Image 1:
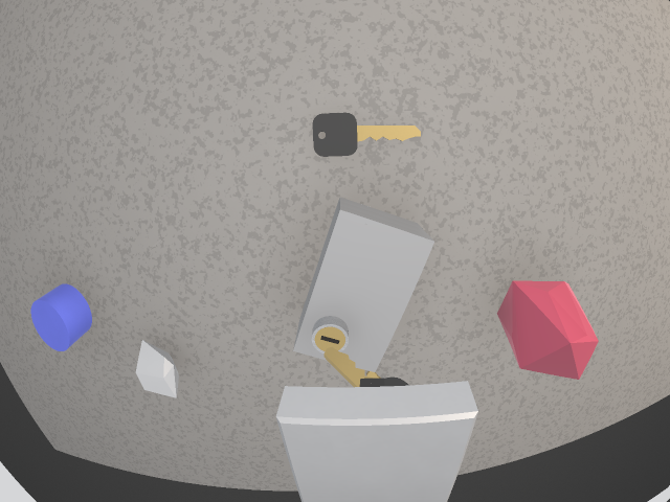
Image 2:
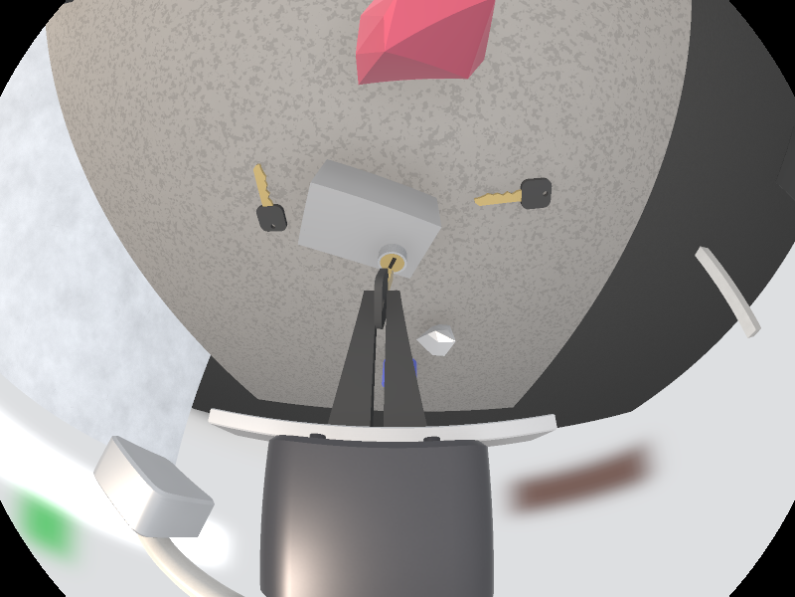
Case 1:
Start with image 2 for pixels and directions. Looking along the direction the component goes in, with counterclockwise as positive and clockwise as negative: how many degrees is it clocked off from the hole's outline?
22°
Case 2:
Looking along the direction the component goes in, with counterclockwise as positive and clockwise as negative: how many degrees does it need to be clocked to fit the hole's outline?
-22°
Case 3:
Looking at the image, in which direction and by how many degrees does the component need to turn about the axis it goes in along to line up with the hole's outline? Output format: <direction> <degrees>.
clockwise 22
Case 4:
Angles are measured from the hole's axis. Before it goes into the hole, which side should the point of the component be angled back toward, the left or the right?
It should be angled back toward the left.
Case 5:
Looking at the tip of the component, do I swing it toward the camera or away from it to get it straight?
Toward
